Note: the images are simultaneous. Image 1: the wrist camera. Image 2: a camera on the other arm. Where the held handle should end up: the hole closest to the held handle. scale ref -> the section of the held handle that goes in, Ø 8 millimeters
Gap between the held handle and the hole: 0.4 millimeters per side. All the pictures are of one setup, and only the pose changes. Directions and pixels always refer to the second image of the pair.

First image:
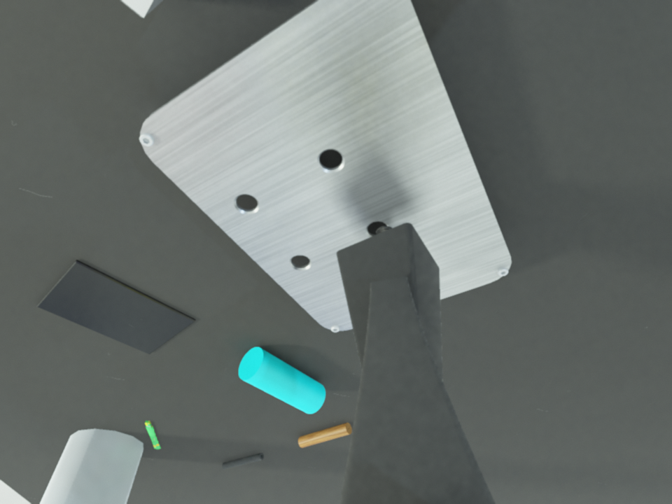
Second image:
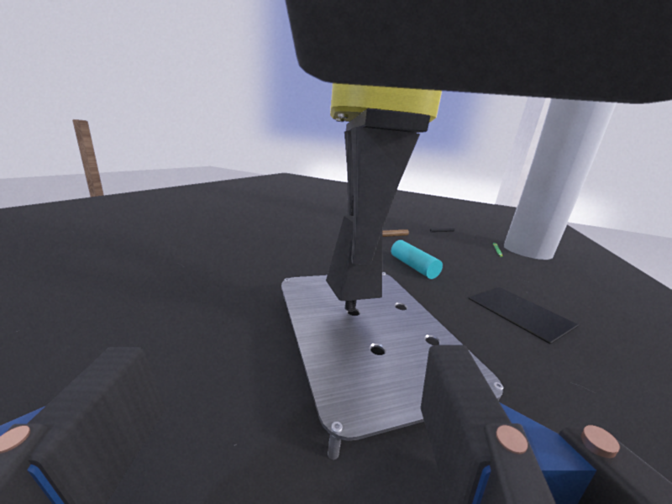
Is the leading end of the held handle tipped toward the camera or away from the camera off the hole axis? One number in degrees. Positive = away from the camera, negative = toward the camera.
-2

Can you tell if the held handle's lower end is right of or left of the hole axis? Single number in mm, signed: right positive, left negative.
-3
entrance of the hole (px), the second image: [353, 311]

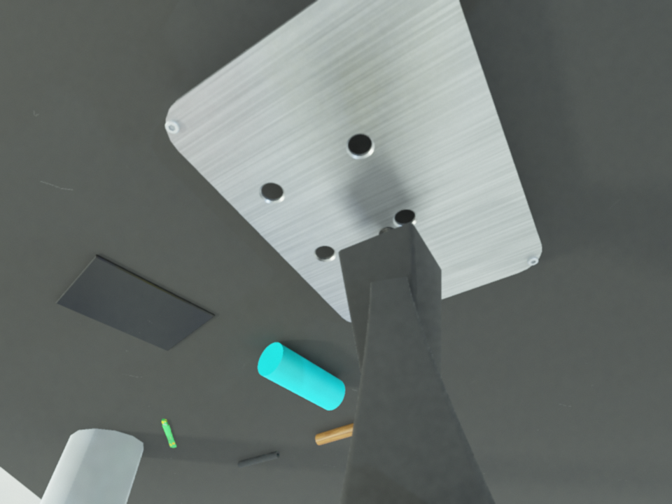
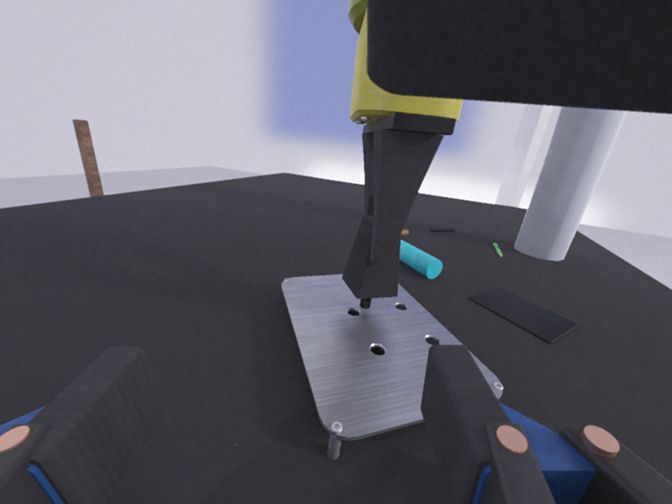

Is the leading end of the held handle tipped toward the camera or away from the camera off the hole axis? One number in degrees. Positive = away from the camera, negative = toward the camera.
-1

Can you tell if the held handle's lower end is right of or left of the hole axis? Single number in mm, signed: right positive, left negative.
7
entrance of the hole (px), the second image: [353, 311]

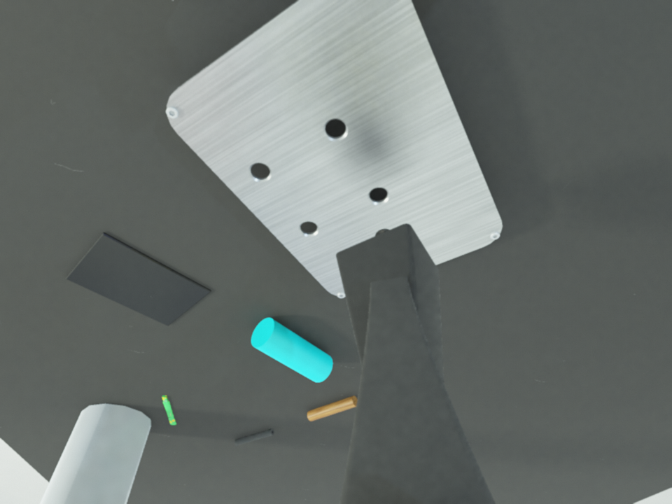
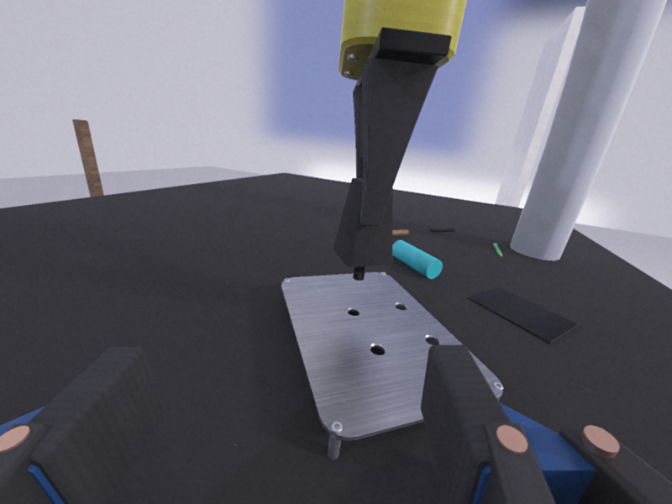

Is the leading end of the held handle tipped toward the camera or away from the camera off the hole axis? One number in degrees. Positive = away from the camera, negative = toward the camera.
0

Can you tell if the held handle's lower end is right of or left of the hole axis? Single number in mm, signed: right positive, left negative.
0
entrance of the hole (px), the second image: [353, 311]

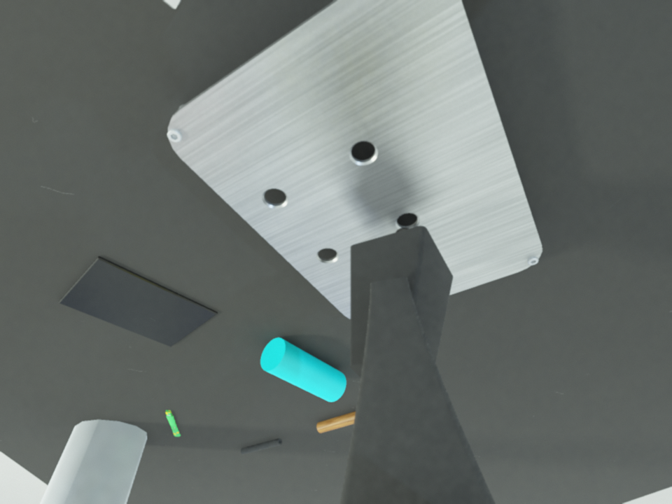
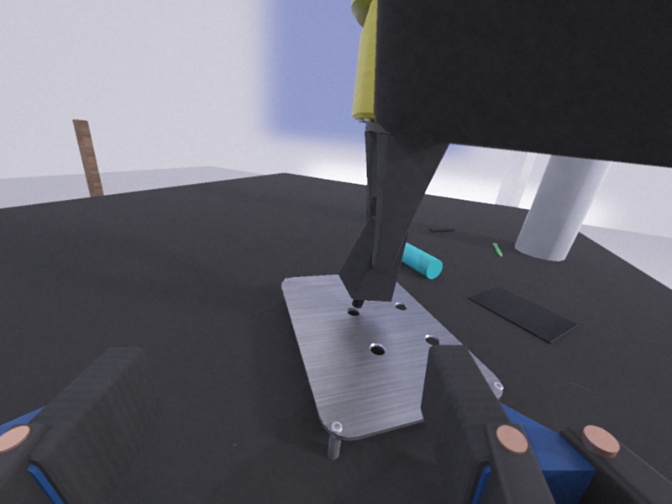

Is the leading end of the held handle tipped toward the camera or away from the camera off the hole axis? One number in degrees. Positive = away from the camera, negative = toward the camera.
1

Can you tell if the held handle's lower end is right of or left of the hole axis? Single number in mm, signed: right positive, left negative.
2
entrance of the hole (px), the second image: [353, 311]
